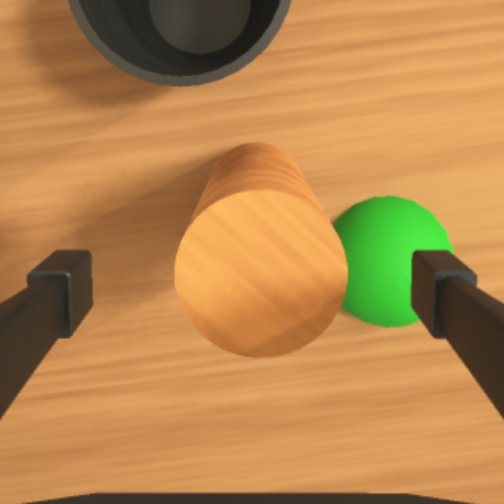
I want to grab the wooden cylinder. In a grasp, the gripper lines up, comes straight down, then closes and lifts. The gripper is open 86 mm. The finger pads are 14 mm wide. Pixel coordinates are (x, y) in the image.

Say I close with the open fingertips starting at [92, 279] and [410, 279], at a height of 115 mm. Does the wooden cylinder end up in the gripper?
Yes.
